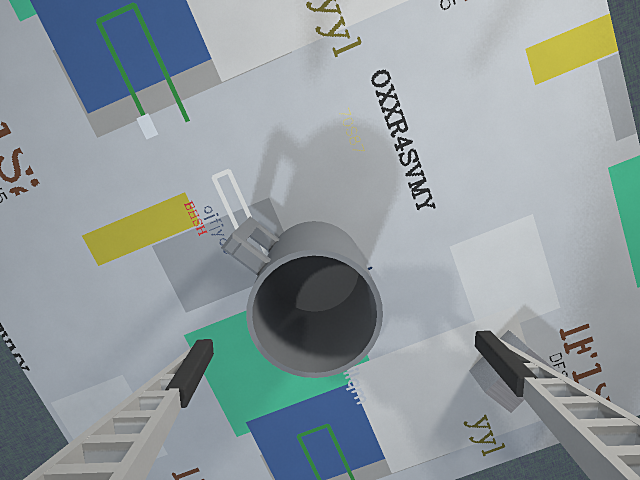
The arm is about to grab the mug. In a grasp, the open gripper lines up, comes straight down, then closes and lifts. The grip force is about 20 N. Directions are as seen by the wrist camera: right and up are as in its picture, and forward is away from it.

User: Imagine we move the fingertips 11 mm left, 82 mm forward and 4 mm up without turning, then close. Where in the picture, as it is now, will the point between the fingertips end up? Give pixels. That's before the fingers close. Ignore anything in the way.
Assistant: (317, 301)

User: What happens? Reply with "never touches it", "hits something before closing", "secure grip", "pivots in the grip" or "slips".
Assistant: secure grip

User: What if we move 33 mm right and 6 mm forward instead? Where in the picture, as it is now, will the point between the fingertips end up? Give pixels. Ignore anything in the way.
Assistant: (421, 339)

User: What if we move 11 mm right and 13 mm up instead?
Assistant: (372, 310)
